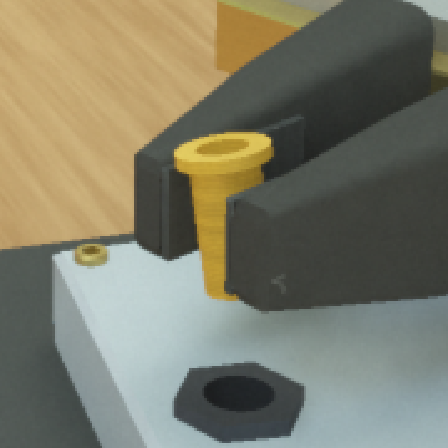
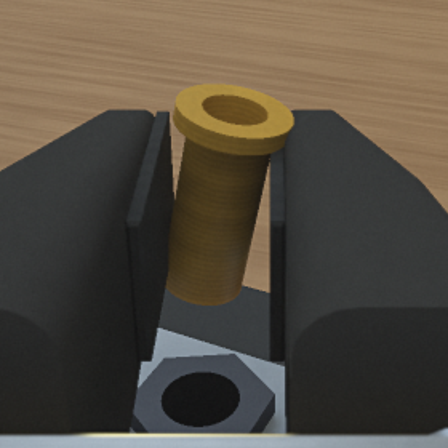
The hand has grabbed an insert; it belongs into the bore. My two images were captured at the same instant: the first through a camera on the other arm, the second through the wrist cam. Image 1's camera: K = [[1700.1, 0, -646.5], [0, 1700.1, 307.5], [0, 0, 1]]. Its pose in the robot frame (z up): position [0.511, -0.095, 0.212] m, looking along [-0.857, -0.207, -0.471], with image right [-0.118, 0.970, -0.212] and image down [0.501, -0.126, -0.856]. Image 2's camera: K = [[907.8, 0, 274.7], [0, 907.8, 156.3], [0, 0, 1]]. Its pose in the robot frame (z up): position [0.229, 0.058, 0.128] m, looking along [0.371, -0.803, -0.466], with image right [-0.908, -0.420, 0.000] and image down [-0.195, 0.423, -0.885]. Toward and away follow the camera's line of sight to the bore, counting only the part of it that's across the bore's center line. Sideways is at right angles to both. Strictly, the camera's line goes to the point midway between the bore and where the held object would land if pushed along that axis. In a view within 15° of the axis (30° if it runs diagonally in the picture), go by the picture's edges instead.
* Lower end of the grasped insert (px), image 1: (239, 288)
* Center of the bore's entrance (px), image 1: (238, 393)
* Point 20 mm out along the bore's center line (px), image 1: (243, 282)
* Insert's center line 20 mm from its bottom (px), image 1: (224, 163)
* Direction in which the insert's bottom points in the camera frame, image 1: [0.27, 0.92, 0.29]
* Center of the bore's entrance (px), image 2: (200, 398)
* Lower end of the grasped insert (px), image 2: (201, 280)
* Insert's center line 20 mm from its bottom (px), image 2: (231, 130)
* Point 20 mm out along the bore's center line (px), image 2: (194, 268)
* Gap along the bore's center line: 18 mm
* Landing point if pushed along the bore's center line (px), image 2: (207, 399)
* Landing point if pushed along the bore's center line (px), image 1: (235, 390)
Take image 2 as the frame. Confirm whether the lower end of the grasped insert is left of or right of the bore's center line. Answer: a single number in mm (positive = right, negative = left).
1
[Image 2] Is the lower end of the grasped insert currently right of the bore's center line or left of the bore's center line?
Right
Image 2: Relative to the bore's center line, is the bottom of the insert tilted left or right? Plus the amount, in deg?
Left, 11°
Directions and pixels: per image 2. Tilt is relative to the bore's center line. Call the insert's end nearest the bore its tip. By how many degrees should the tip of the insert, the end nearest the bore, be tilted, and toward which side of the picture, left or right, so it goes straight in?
11° to the right
